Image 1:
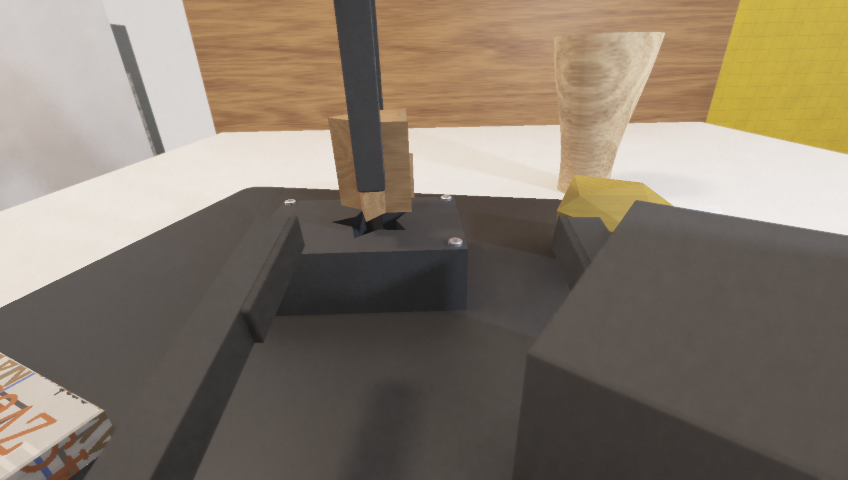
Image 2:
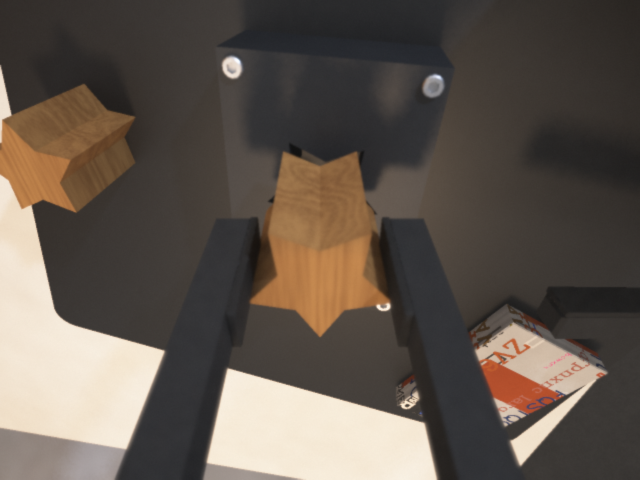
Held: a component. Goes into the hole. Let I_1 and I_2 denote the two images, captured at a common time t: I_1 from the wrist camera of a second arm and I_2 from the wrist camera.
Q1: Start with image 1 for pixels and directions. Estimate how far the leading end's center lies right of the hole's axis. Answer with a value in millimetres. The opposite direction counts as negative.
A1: 4
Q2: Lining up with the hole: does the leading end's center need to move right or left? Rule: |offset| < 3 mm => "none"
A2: Left
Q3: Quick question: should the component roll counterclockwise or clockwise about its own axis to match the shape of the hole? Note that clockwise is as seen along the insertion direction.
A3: Clockwise
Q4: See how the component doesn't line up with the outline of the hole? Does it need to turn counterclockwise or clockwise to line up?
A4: clockwise
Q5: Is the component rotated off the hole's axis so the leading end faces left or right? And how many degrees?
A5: 0.8 degrees right
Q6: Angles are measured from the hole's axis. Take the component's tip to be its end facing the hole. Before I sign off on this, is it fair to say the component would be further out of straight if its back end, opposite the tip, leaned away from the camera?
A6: No
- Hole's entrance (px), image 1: [373, 220]
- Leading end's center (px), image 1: [379, 203]
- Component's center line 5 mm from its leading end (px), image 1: [379, 194]
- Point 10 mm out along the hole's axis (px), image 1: [371, 203]
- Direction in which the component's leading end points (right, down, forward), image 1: [0.01, 0.84, 0.54]
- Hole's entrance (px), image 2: [323, 192]
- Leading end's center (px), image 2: [319, 195]
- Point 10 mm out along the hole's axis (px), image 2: [319, 205]
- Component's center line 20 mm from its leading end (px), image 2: [319, 227]
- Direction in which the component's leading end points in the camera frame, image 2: [0.00, -0.60, 0.80]
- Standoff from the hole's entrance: 10 mm
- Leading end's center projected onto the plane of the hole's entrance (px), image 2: [323, 182]
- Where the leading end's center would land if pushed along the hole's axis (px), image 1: [381, 220]
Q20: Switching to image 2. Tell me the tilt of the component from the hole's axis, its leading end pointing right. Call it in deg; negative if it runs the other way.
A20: -7.1
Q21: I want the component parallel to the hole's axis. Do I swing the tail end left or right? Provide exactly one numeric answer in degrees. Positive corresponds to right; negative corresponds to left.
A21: -7.1
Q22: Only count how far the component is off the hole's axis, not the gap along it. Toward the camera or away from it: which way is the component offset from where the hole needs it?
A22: Toward
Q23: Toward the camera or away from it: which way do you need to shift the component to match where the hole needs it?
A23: Away
